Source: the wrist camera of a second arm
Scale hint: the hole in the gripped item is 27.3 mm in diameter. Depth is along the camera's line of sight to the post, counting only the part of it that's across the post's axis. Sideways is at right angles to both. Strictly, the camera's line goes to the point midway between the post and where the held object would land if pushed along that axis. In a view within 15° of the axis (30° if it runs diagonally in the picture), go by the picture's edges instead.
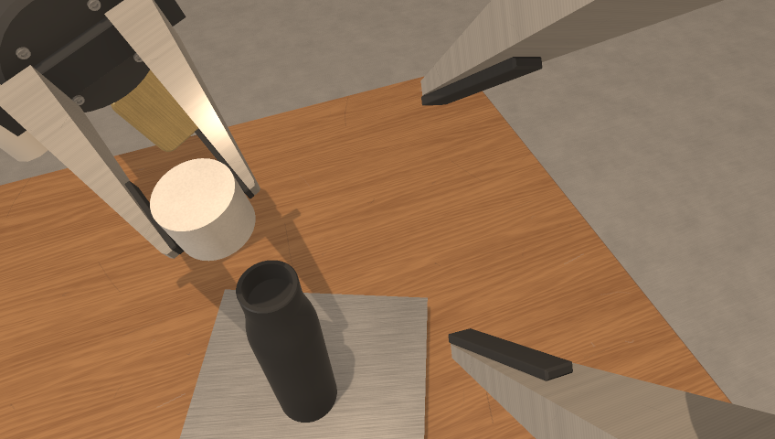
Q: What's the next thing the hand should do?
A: Tilt the gripped item's rear end 8° to the right and 6° further from the camera, pivoting on its bottom. Shift the gripped item 9.2 mm to the right and 11.2 mm nearer to the camera. Then push it straight on.

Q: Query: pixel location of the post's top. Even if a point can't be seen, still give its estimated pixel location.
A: (267, 285)

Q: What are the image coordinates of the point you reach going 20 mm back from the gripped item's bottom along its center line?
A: (195, 197)

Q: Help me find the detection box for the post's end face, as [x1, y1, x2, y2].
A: [237, 260, 297, 311]

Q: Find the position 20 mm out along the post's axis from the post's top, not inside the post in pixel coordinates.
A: (256, 257)

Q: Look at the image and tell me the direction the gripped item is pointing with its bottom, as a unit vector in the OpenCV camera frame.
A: [0.11, 0.51, 0.85]

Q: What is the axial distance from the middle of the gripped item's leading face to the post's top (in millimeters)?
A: 33.6 mm

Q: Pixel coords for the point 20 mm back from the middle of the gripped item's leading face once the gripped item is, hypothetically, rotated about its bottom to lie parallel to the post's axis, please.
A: (201, 190)

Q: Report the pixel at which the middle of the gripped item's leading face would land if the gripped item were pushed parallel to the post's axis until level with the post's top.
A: (238, 274)
